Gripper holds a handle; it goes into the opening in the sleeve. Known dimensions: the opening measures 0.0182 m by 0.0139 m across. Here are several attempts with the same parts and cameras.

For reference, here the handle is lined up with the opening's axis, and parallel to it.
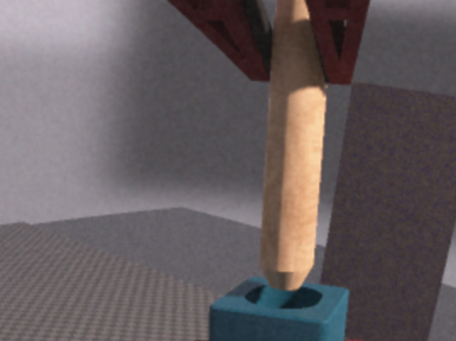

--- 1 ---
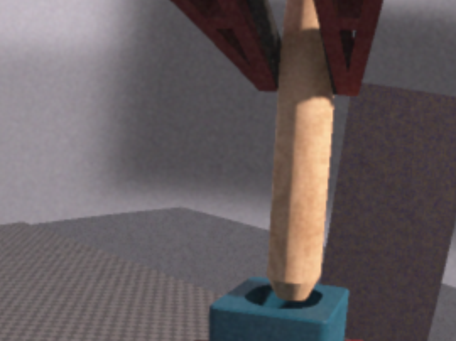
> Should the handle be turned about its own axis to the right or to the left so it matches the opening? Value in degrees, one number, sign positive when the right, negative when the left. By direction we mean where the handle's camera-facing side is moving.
0.0
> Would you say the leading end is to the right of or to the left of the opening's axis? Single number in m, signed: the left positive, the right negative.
-0.002
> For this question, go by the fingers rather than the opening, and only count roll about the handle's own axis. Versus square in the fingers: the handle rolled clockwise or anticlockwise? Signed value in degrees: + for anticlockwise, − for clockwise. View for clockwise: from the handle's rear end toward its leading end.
0.0
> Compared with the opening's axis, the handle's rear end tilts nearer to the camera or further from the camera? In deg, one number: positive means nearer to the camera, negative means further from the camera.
0.1
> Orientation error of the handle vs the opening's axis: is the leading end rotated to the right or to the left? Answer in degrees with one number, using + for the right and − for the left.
0.0

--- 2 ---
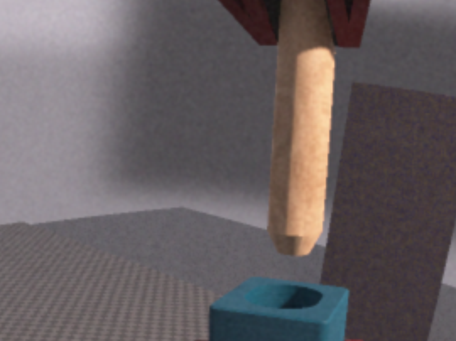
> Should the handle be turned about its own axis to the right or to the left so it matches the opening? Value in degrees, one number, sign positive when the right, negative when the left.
0.0
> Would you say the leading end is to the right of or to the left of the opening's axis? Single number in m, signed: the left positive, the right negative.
-0.001
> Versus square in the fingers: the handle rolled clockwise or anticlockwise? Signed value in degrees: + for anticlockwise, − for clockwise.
0.0
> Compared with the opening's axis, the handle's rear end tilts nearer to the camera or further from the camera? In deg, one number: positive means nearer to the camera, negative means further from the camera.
0.0
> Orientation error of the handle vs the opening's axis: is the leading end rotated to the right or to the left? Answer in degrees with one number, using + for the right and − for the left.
0.1

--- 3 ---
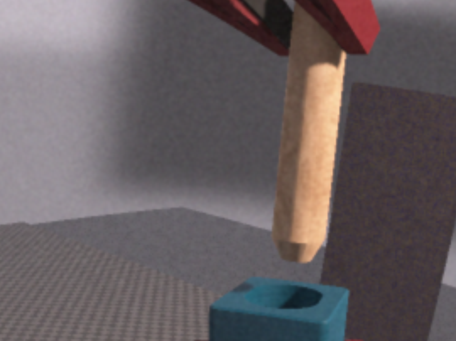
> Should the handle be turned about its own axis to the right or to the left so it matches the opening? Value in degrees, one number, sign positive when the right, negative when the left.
-1.3
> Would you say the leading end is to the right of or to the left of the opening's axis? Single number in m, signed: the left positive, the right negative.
-0.002
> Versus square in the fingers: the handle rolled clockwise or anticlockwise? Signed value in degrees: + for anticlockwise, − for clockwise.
29.8
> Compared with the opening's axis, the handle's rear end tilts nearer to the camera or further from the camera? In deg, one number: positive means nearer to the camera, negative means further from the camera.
0.2
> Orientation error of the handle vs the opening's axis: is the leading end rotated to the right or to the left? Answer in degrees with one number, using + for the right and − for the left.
-2.0

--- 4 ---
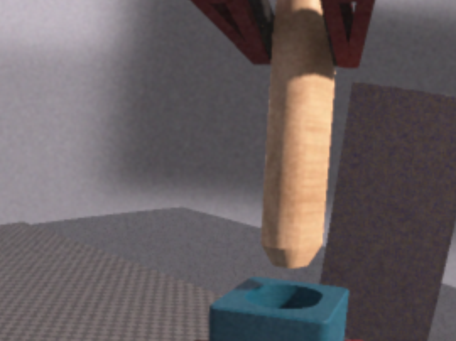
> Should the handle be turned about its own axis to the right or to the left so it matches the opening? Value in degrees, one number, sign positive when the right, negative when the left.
23.0
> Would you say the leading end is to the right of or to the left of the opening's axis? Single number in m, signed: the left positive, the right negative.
-0.001
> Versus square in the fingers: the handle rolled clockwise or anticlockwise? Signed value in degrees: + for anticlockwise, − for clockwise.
-23.0
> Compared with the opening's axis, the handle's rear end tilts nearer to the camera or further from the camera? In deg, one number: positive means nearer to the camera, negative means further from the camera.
0.0
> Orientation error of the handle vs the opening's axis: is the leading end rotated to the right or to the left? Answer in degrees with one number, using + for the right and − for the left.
0.0

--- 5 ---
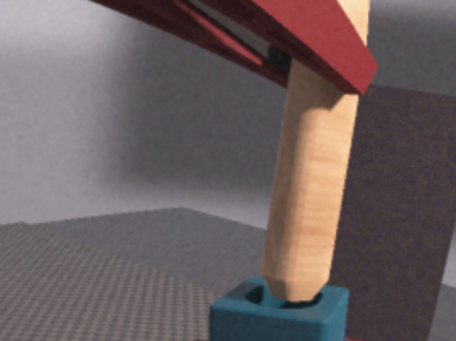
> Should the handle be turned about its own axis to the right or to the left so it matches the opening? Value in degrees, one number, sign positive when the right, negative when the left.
40.0
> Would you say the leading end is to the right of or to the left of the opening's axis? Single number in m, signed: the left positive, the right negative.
-0.001
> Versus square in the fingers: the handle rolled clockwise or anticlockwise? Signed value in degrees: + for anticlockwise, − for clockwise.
-0.1
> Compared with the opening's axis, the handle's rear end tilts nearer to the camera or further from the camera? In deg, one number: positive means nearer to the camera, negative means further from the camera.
-1.8
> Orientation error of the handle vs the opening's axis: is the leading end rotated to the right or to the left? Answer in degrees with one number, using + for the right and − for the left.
-4.7

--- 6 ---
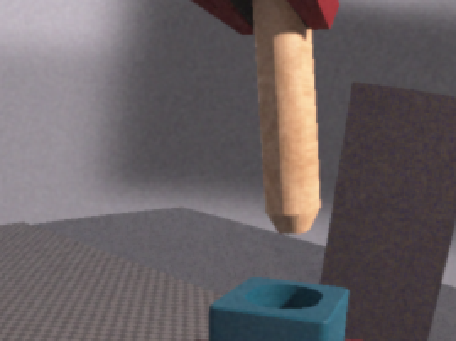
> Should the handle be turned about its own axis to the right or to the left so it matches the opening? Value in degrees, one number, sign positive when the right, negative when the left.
2.6
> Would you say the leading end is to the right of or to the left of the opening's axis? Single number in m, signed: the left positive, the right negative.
-0.001
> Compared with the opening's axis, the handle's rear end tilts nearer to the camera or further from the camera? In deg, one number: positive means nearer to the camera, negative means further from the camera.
2.1
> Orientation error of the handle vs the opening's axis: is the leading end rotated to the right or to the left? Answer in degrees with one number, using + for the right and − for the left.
6.6

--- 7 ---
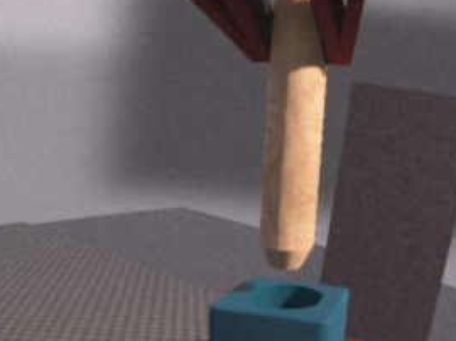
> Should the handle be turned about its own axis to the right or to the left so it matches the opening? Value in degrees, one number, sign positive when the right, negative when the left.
0.0
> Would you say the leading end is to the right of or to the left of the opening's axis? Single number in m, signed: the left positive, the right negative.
0.000
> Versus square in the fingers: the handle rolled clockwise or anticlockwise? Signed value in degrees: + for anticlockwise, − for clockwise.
0.0
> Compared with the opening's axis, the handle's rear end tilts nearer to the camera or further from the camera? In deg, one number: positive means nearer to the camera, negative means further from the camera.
0.0
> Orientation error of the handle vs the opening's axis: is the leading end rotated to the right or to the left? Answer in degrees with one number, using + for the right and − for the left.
-0.1
